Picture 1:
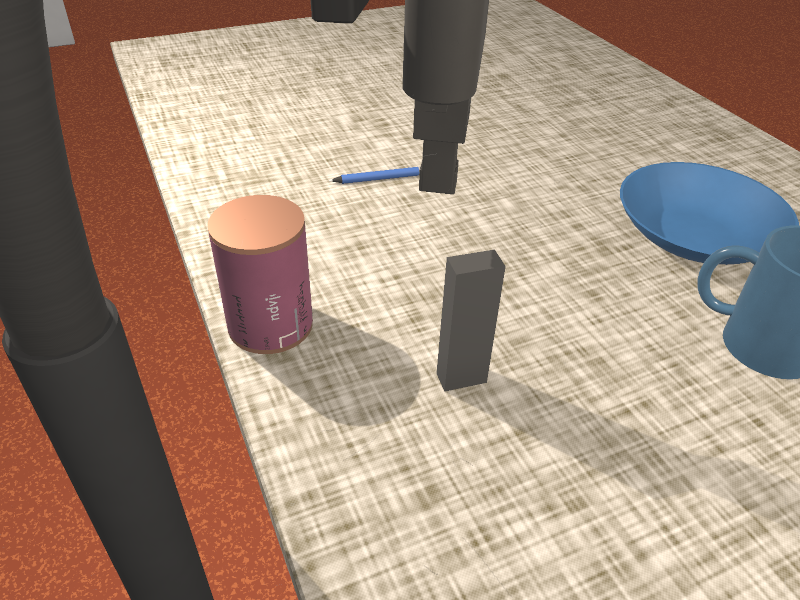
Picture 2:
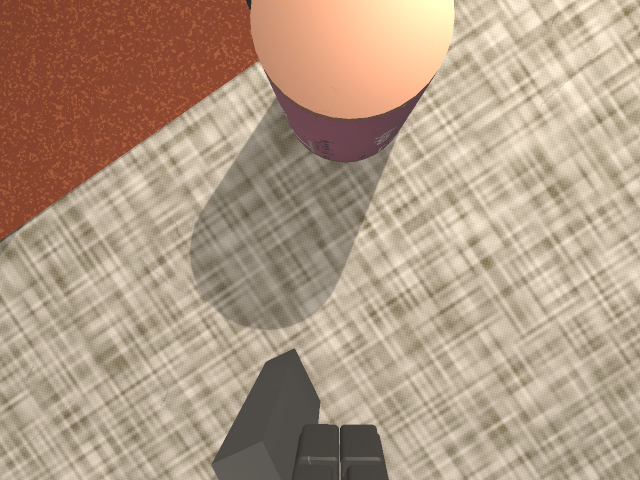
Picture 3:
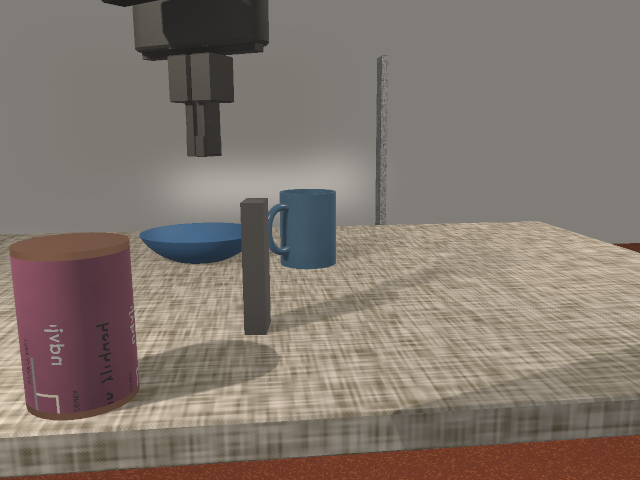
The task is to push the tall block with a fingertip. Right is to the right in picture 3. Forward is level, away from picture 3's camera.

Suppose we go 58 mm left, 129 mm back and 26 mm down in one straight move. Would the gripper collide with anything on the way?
No.
